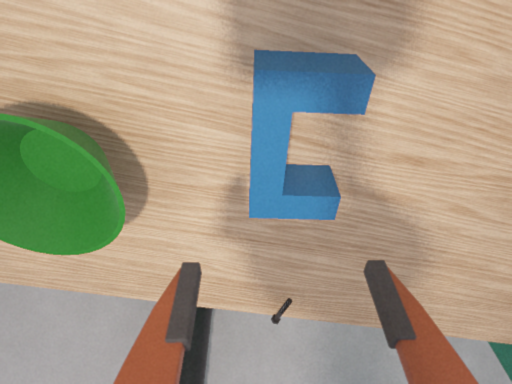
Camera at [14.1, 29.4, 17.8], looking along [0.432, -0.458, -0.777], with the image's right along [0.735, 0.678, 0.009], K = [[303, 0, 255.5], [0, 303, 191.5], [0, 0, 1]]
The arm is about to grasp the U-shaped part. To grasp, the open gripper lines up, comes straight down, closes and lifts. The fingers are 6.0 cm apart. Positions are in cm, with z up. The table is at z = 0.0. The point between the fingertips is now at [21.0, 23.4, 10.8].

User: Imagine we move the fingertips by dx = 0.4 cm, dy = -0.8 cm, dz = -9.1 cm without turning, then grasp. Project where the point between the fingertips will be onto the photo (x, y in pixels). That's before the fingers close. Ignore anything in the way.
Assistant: [265, 154]

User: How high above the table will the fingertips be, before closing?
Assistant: 1.8 cm

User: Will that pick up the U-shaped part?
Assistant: Yes
